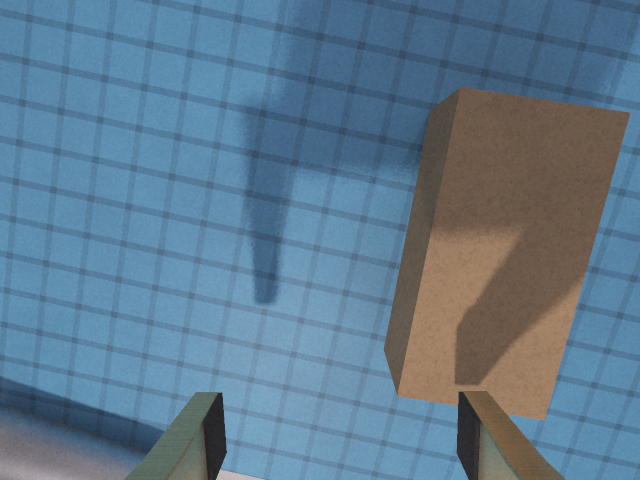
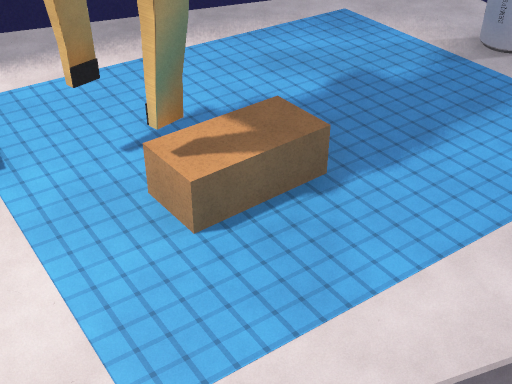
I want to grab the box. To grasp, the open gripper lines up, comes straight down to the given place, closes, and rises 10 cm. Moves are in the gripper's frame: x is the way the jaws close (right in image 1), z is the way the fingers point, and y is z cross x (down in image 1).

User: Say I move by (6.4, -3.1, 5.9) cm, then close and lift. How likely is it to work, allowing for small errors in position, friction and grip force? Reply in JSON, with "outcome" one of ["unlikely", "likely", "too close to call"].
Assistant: {"outcome": "too close to call"}

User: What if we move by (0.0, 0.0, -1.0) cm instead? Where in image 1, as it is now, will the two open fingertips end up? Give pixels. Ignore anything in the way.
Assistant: (215, 444) and (468, 444)
